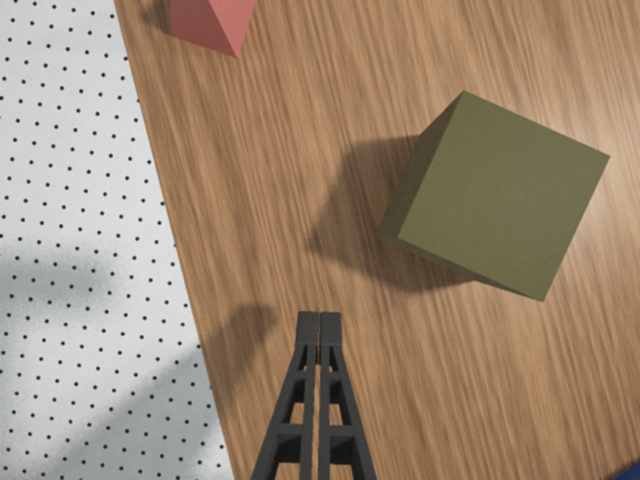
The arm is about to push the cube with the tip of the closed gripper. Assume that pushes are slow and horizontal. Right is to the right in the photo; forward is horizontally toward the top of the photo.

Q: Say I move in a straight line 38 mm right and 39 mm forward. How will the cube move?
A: It slides, and turns clockwise by about 15° (seen from above).

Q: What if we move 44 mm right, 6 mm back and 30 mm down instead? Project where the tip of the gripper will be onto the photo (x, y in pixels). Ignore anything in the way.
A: (415, 319)

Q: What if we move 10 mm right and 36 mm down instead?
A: (340, 303)

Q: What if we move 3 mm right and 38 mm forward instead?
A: (328, 219)
